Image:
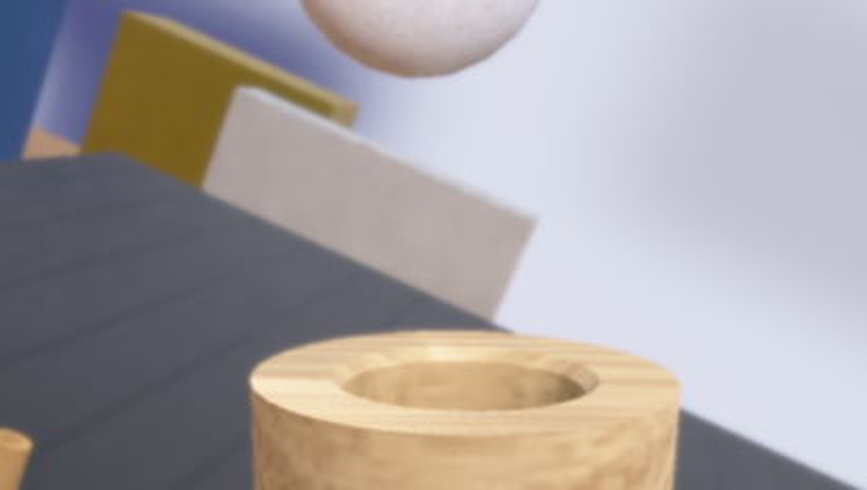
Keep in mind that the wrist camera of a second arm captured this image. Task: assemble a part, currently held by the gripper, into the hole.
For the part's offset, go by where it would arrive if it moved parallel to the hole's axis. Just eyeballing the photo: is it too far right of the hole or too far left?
It's too far left.
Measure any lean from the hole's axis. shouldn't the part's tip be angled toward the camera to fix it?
no
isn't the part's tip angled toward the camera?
yes
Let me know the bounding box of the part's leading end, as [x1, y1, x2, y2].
[401, 72, 454, 78]
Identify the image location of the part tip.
[427, 75]
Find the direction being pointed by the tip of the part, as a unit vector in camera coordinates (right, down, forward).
[0.07, 0.97, 0.25]
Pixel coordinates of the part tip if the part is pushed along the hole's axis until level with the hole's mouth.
[423, 393]
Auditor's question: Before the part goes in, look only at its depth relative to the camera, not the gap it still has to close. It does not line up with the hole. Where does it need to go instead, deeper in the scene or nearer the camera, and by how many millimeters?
Deeper in the scene, 6.5 mm
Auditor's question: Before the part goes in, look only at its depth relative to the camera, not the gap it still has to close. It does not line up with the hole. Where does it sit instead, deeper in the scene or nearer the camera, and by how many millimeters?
Nearer the camera, 6.5 mm
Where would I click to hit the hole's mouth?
[464, 375]
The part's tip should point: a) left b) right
a
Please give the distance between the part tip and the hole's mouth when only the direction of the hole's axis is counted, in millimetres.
25.5 mm
